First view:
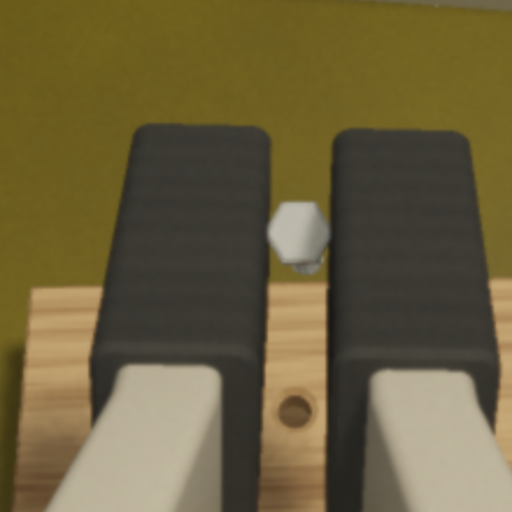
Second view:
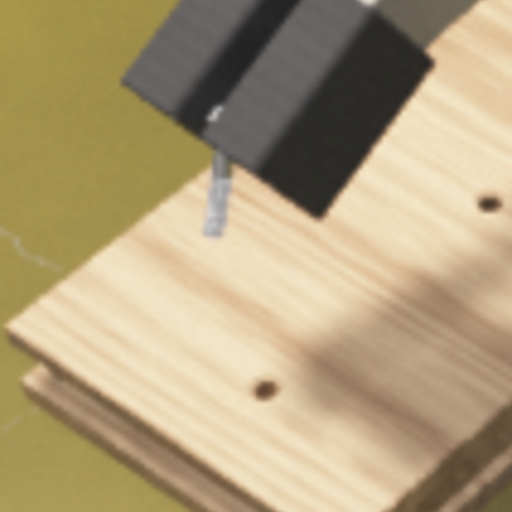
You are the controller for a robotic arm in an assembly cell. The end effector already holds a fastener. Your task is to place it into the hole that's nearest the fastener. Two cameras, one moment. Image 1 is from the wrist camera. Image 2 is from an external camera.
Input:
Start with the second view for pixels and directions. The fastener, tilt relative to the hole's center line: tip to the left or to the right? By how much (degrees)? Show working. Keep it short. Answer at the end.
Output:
Tip at [213, 234]
10 mm back along its center line: [222, 174]
If it were straight, that would be at [201, 183]
The difference has a component of 22.0 px to the right
At about 7.69 px/mm, that's 22.0 / 7.69 = 2.9 mm
Its rear end leans asin(2.9 / 10) = 17° that way, so its tip points to the left
Answer: left, 17°
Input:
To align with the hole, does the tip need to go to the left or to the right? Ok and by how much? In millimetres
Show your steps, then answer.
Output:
Tip at [213, 234], hole at [265, 387]
Gap along the axis ≈ 33.4 mm
Pushed straight in, it lands at [250, 394]
Its miss has a component of 16.4 px to the left
Scale that way ≈ 7.25 px/mm
Offset = 16.4 / 7.25 = 2.3 mm
Answer: right, 2.3 mm
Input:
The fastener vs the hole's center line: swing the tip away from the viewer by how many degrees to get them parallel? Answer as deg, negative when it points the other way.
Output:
8
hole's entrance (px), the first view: [294, 409]
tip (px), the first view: [306, 258]
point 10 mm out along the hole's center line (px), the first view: [295, 375]
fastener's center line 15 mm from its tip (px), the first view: [300, 238]
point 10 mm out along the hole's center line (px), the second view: [255, 341]
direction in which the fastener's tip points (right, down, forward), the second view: [-0.24, 0.82, 0.53]
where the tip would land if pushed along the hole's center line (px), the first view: [301, 389]
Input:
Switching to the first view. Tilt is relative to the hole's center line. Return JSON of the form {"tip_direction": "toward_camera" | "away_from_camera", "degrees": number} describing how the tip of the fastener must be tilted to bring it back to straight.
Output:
{"tip_direction": "toward_camera", "degrees": 18}
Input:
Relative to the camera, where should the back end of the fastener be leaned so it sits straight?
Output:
Away from the camera
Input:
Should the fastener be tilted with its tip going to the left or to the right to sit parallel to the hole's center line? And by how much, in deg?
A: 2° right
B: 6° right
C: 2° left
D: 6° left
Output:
C
